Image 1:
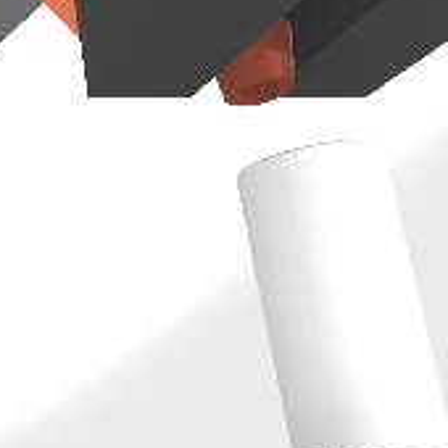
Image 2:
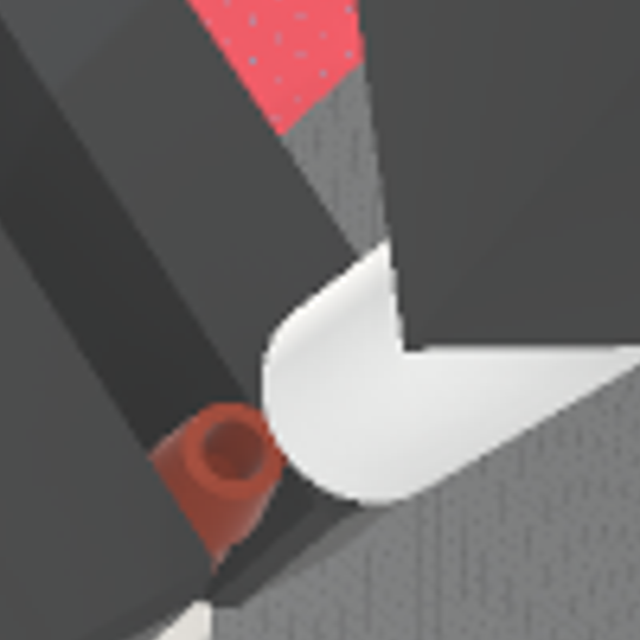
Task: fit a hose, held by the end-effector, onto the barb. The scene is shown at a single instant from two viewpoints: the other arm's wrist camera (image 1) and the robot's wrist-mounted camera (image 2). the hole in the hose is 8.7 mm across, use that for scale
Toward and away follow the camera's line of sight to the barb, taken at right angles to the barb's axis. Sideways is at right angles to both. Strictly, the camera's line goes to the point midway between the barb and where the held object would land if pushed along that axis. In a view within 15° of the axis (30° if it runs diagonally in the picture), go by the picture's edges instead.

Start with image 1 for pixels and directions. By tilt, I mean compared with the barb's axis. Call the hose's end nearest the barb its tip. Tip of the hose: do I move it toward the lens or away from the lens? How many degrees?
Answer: Away from the lens, 9°
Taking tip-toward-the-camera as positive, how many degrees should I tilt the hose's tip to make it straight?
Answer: -9 degrees
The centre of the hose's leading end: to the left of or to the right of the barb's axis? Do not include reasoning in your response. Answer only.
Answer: right
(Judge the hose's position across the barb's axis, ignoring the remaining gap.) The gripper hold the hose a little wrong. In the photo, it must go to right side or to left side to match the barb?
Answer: Left side
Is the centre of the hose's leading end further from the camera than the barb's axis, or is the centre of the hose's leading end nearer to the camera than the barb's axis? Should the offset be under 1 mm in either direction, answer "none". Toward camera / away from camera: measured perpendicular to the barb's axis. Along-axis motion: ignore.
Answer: further
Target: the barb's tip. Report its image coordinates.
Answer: [258, 92]
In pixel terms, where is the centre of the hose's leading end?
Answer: [306, 160]
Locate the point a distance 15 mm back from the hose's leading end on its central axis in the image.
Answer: [336, 298]
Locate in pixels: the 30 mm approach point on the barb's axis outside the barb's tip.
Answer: [321, 365]
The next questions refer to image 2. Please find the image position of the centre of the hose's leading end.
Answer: [362, 398]
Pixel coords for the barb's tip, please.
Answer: [233, 450]
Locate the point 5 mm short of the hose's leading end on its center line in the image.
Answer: [407, 367]
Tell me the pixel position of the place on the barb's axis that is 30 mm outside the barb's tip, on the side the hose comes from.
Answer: [432, 211]
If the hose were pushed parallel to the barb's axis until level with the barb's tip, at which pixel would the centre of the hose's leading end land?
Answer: [320, 444]
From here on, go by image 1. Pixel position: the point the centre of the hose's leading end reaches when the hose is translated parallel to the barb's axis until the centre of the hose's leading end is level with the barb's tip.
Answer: [292, 102]
